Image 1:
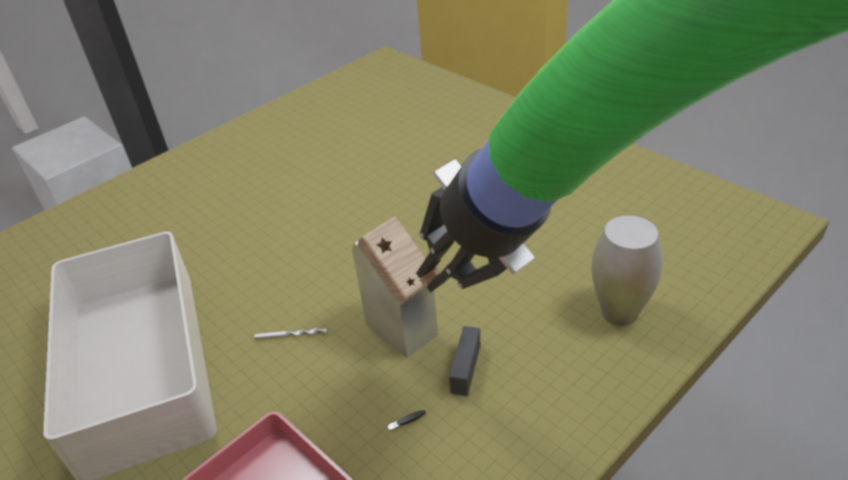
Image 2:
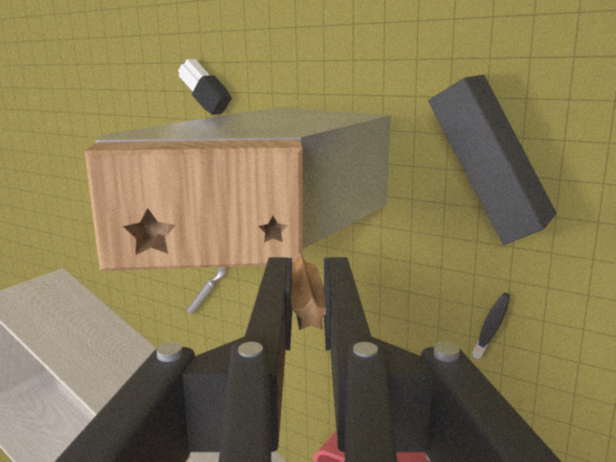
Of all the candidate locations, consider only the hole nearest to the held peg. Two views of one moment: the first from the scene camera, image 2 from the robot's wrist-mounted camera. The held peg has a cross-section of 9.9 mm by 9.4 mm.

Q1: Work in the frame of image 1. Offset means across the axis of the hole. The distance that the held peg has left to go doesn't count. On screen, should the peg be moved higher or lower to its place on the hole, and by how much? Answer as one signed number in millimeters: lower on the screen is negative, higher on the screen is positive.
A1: +7.5 mm
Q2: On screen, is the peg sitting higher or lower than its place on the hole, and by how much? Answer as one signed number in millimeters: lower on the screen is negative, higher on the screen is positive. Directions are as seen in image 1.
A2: -7.5 mm
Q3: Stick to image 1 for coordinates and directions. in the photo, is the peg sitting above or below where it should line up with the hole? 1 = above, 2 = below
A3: 2
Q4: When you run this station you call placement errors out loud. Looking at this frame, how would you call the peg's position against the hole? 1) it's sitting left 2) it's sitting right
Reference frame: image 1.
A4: 2
